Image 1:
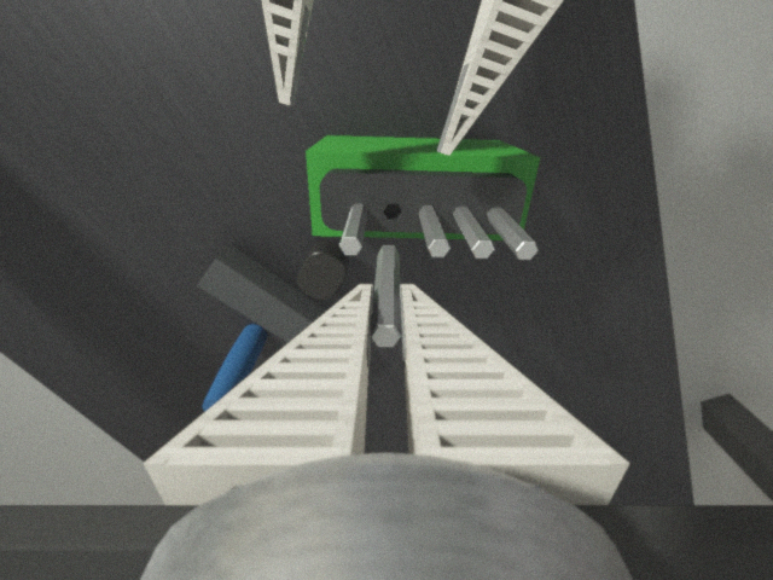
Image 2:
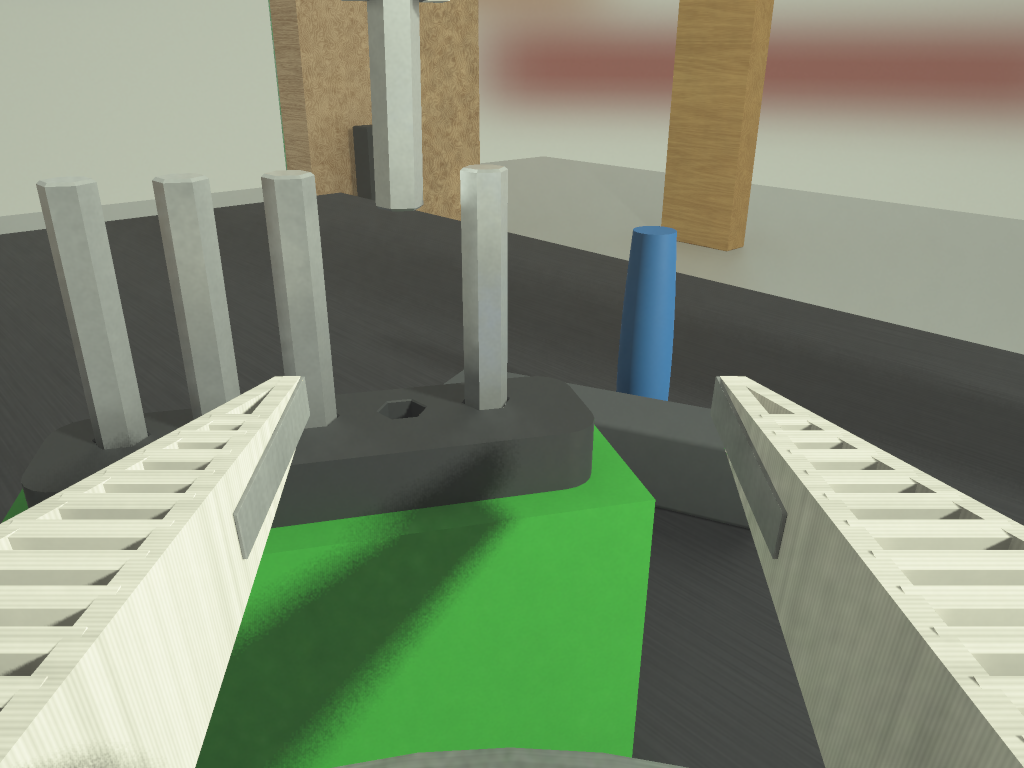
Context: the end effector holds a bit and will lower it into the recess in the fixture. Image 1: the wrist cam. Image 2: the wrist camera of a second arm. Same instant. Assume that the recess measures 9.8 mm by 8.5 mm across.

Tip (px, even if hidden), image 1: (388, 253)
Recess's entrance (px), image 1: (393, 212)
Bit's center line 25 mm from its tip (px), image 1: (387, 281)
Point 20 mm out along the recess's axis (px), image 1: (393, 225)
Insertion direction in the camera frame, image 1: [0.00, -0.49, 0.87]
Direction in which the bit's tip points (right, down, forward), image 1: [0.02, -0.49, 0.87]
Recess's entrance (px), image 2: (402, 408)
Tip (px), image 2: (399, 208)
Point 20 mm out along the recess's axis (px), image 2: (396, 315)
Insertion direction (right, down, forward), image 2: [0.00, 0.92, 0.40]
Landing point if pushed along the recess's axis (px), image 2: (409, 396)
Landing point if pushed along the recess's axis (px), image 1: (388, 223)
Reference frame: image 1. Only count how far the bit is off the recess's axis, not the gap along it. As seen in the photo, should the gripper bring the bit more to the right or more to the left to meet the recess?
It should bring it more to the right.
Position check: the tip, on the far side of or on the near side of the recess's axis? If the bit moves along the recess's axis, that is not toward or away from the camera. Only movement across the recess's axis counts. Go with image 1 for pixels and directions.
Far side
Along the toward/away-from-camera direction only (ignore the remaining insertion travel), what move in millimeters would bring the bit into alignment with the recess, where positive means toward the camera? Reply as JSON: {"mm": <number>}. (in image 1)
{"mm": 5.7}
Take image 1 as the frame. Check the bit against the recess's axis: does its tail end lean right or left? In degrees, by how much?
Left, 1 degree
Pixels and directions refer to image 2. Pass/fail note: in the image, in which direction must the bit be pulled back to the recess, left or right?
Left
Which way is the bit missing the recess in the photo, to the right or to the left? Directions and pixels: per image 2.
It's missing it to the right.
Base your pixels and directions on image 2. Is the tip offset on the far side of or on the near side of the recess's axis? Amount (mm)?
Far side, 6.1 mm
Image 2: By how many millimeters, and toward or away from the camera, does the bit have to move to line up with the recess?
6.1 mm toward the camera.
